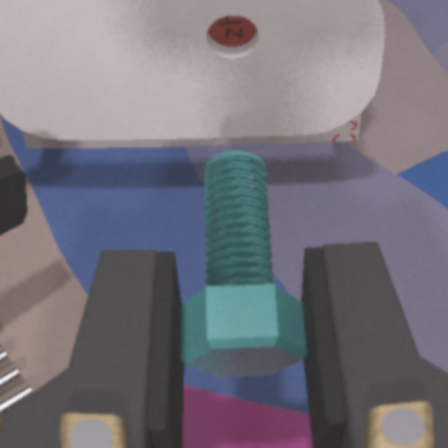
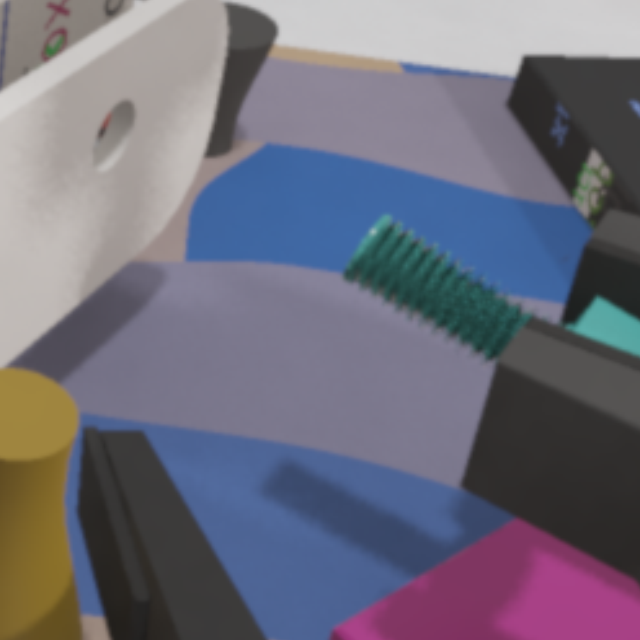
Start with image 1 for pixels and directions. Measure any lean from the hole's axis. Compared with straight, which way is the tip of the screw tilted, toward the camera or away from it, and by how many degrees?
Toward the camera, 12°
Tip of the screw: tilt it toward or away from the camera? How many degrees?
Away, 12°
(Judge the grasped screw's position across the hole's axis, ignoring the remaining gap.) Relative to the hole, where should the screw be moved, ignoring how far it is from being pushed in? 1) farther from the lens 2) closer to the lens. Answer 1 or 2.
2
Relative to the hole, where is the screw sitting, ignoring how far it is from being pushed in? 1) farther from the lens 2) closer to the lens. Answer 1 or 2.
1
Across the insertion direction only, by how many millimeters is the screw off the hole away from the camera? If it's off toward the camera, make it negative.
+1 mm
